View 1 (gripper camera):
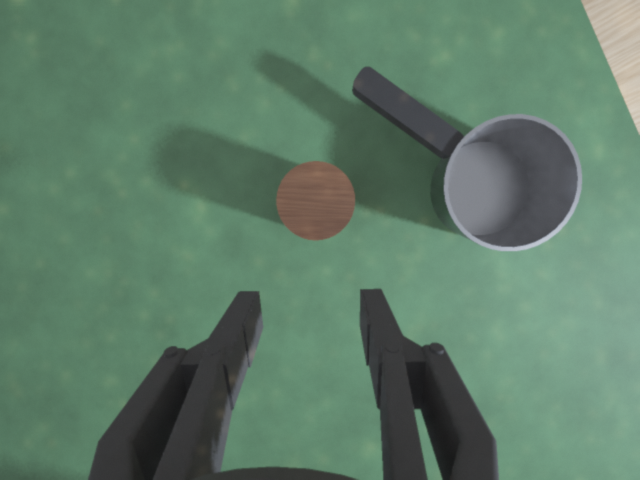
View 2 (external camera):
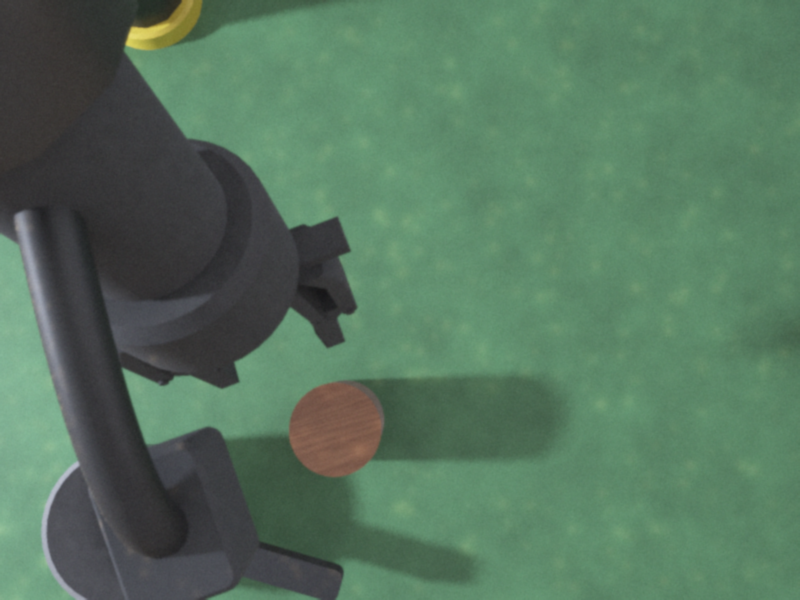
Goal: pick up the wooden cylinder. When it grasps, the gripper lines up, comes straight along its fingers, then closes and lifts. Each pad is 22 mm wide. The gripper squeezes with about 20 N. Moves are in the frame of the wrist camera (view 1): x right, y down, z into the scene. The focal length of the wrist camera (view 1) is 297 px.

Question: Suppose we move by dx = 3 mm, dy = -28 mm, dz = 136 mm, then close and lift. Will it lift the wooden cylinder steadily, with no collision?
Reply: No

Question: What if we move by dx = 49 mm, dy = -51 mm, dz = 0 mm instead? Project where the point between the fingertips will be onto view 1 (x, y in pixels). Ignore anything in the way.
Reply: (406, 209)

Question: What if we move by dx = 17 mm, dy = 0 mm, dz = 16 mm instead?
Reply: (342, 302)
